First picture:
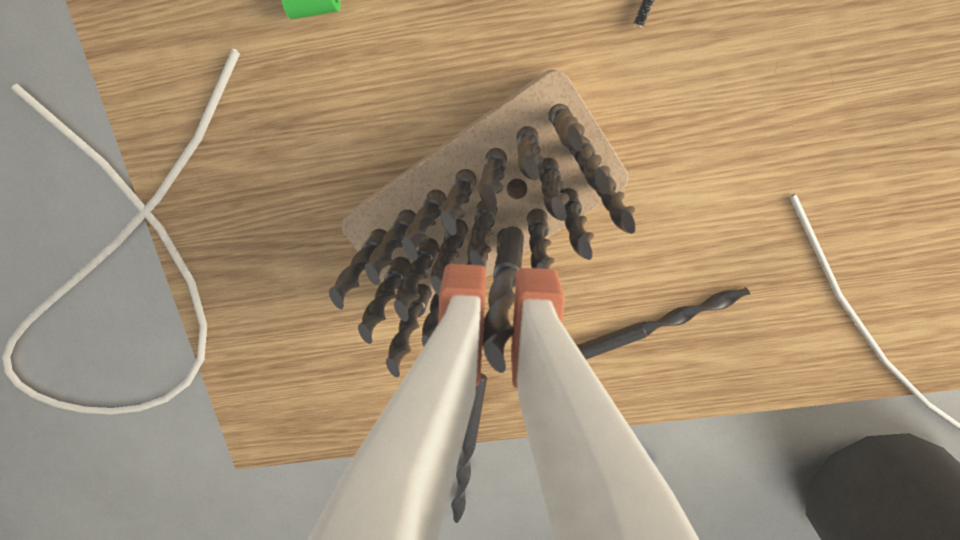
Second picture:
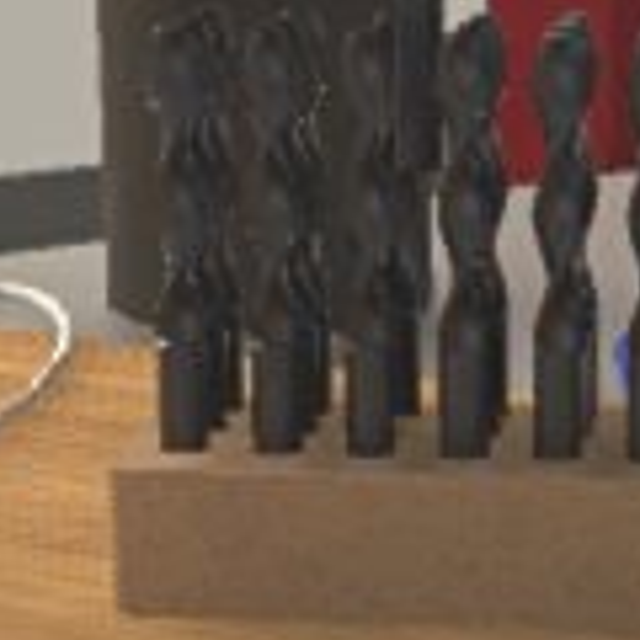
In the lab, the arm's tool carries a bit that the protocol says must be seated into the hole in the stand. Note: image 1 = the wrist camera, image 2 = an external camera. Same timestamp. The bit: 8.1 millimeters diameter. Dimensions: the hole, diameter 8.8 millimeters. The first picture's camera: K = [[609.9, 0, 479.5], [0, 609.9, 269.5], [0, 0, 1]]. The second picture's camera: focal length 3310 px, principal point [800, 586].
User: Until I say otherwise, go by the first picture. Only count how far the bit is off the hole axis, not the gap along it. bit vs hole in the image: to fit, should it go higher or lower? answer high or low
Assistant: high

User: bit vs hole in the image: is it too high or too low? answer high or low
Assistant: low

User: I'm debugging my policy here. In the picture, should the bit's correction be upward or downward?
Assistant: Upward

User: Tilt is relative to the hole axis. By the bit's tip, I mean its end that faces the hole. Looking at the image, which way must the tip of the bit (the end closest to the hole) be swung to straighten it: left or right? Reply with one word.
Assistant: left

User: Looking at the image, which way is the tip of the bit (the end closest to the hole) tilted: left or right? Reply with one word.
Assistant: right

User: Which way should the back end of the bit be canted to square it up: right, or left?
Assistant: It should be canted right.

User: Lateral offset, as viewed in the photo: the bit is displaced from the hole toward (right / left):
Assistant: Left
